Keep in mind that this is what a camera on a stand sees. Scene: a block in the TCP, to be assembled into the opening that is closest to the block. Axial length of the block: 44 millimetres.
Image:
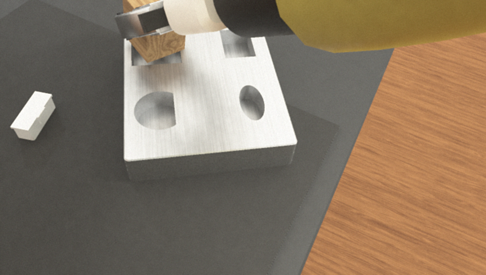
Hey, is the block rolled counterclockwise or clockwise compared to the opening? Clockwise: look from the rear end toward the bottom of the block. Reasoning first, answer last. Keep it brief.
Across its bottom, its midline runs from [136, 49] to [173, 36]
Matched to the opening, that would run from [133, 42] to [176, 43]
So it's rolled about 28° counterclockwise
Final answer: counterclockwise
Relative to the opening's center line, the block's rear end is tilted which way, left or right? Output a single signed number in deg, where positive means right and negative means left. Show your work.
Bottom at [155, 43]
10 mm back along its center line: [155, 34]
If it were straight, that would be at [154, 34]
The difference has a component of 1.0 px right
At about 1.14 px/mm, that's 1.0 / 1.14 = 0.9 mm
Its rear end leans asin(0.9 / 10) = 5° that way, so its bottom points left
Final answer: 5
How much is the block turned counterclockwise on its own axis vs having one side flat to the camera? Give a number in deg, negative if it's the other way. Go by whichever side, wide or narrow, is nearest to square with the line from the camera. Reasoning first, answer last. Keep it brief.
Across its bottom, its midline runs from [136, 49] to [173, 36]
Square to the camera, that would run from [133, 42] to [176, 44]
So it's rolled about 30° counterclockwise
Final answer: 30
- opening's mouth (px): [155, 48]
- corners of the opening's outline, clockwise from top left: [131, 34], [178, 31], [181, 62], [131, 66]
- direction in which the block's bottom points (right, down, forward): [-0.16, 0.59, 0.79]
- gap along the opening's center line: 2.8 mm
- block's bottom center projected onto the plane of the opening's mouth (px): [155, 45]
